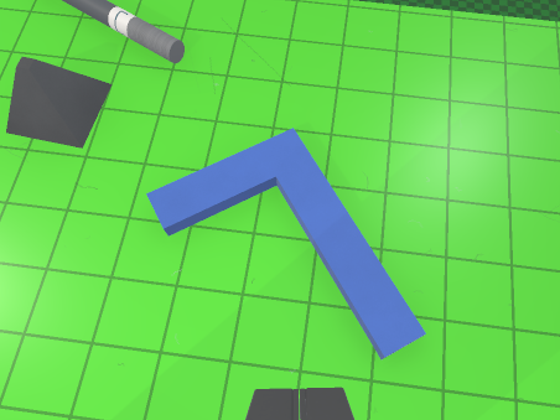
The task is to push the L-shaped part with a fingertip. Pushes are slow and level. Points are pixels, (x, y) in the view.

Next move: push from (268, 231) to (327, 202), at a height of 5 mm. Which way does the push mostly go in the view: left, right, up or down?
right

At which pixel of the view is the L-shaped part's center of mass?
(293, 219)

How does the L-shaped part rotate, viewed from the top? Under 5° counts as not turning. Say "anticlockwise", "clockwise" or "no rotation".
no rotation
